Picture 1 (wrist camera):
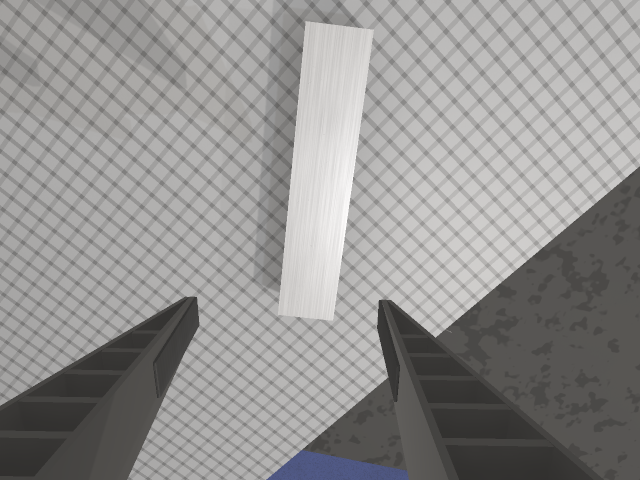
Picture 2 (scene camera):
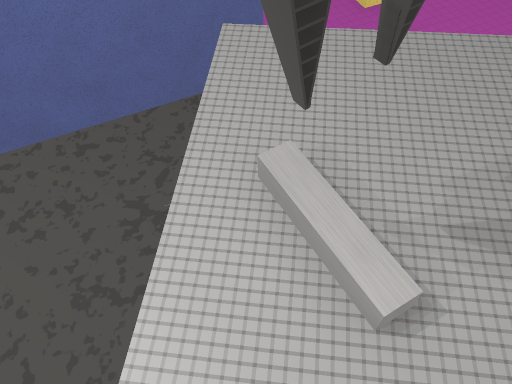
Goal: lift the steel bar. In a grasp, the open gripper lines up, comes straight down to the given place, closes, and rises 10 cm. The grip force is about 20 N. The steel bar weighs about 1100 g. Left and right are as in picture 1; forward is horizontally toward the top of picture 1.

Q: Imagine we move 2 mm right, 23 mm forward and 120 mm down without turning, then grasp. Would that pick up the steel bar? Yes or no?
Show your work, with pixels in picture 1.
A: Open fingertips: (257, 171) and (356, 173)
Their height above the table: 12 mm
Way in: clear.
The fingers overlap it by 16 mm from their tips.
Width at the pads: 32 mm
Once gripped, the pads press on it head-on.
Weight: about 1100 g
Center of mass: (320, 182), 5 mm horizontally from the middle of where it's gripped
The pads can hold that.
Answer: Yes

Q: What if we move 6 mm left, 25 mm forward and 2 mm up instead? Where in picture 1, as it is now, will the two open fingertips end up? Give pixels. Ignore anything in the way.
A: (167, 237) and (361, 240)

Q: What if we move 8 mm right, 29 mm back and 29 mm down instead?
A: (245, 342) and (386, 344)

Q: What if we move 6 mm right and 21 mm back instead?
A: (222, 370) and (393, 373)

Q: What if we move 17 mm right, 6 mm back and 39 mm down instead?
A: (268, 278) and (408, 280)

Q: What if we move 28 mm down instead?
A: (219, 274) and (368, 277)
